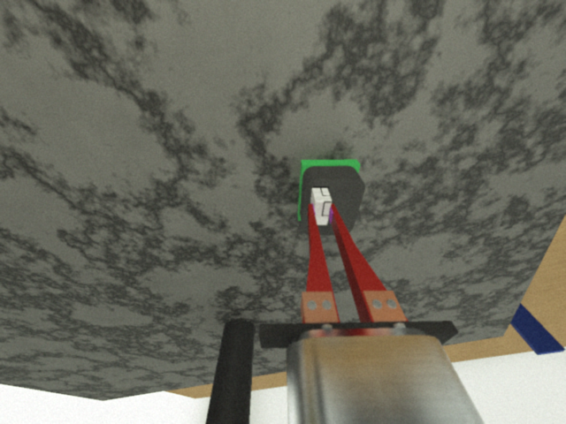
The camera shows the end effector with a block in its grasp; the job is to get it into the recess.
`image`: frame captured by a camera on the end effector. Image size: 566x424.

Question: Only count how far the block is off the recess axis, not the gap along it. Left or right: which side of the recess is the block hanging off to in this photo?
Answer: left
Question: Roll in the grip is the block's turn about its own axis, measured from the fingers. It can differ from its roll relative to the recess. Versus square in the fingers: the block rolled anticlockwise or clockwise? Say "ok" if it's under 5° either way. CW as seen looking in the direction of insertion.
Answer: ok
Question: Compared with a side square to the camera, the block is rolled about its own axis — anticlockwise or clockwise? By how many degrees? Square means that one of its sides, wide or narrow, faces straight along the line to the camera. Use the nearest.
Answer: Clockwise, 18°
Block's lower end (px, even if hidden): (317, 199)
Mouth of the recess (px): (319, 198)
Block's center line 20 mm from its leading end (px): (321, 212)
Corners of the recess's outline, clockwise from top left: (313, 186), (329, 186), (325, 210), (310, 210)
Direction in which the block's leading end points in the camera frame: [-0.02, -0.62, 0.78]
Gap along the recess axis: 1 mm
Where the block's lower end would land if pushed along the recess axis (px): (317, 199)
